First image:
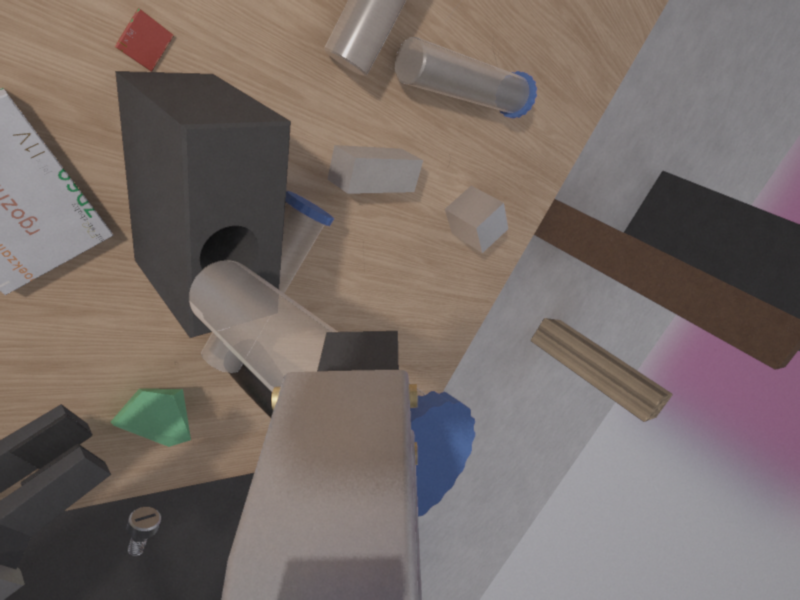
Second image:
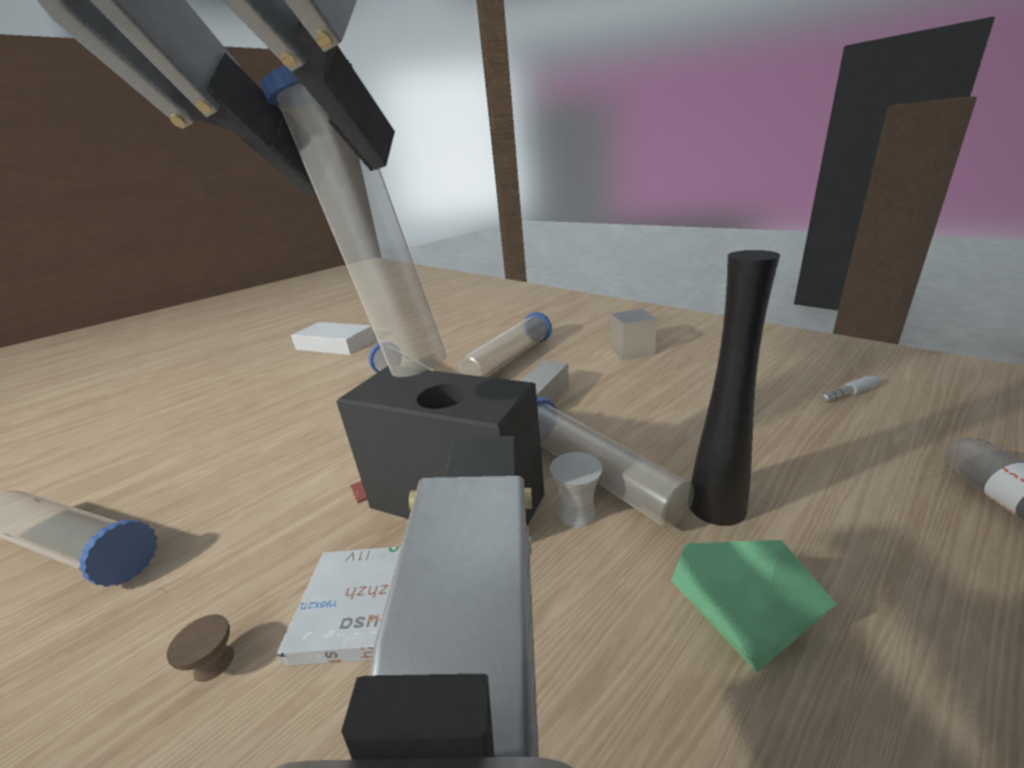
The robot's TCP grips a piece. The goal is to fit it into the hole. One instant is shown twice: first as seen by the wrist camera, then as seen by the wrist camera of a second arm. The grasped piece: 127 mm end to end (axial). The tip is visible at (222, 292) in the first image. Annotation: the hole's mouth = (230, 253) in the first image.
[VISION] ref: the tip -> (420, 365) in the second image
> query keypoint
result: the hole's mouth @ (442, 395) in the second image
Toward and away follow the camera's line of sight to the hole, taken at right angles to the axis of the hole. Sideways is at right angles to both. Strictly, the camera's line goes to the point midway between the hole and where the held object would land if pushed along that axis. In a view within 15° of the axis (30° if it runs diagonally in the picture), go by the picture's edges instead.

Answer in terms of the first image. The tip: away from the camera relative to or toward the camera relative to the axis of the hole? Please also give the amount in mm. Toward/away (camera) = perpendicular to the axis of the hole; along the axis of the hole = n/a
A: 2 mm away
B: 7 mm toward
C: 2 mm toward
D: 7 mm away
B
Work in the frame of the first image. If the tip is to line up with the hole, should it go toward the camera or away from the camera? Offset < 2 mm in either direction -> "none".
Away
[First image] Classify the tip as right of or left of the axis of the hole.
Left
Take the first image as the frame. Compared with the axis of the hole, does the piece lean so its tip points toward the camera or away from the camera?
Away
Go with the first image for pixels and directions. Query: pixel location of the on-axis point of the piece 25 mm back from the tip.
(249, 314)
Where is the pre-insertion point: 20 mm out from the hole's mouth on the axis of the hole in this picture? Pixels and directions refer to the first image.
(250, 274)
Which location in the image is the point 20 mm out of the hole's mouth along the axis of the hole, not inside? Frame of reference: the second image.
(436, 362)
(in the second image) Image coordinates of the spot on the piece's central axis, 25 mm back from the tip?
(401, 318)
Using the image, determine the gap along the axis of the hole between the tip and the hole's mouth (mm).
26 mm
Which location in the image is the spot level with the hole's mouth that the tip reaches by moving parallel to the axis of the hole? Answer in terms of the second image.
(429, 409)
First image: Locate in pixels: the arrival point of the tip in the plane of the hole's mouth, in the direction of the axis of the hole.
(197, 263)
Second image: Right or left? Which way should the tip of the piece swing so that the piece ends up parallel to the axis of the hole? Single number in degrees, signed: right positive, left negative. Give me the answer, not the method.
-9
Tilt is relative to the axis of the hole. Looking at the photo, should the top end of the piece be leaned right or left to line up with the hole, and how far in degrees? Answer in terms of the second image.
Right, 9°
